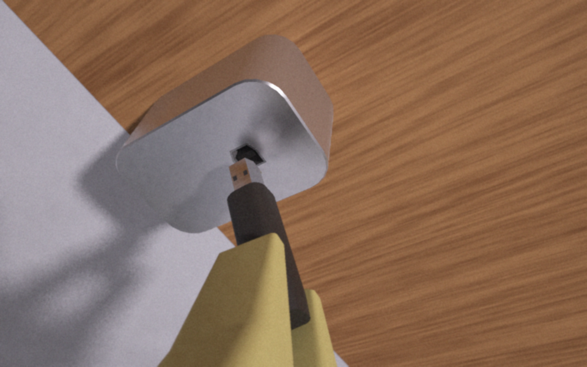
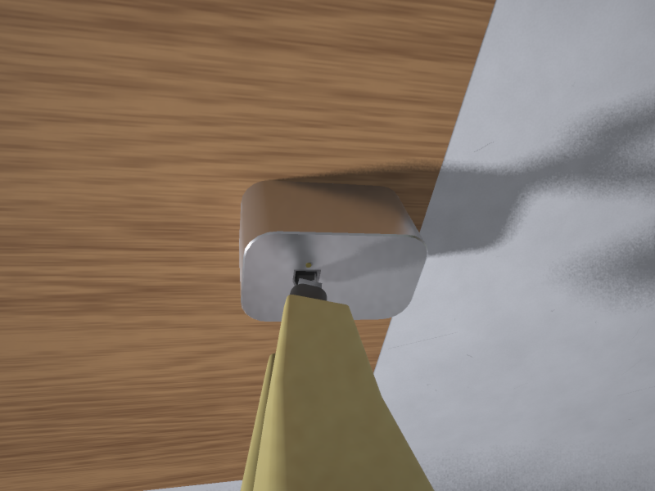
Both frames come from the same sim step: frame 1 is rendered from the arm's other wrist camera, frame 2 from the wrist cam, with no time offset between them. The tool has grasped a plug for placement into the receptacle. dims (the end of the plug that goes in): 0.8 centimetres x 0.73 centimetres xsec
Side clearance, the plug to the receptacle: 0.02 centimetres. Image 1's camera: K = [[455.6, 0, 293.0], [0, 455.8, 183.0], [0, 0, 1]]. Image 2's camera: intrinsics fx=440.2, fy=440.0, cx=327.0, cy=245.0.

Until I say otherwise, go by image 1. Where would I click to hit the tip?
x=242, y=168
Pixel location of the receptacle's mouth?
x=246, y=157
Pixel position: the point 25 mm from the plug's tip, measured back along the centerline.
x=260, y=234
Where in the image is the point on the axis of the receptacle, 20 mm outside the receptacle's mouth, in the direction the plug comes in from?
x=231, y=198
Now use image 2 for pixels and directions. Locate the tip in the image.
x=308, y=290
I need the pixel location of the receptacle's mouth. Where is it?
x=306, y=279
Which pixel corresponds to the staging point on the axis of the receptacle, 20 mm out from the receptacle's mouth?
x=314, y=320
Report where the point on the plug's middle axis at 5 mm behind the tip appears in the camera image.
x=307, y=295
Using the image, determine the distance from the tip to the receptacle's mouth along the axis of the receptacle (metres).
0.0057 m
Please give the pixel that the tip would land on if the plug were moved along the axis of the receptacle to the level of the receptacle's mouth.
x=306, y=279
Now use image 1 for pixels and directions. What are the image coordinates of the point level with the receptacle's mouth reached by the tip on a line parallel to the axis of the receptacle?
x=246, y=157
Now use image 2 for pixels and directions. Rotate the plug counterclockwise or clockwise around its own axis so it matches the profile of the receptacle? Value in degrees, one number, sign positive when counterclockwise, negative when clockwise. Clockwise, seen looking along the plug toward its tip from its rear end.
7
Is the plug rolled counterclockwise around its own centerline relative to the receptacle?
No
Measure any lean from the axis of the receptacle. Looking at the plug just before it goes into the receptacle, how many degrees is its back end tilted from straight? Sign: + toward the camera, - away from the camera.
+24°
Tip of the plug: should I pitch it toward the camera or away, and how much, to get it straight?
Toward, 24°
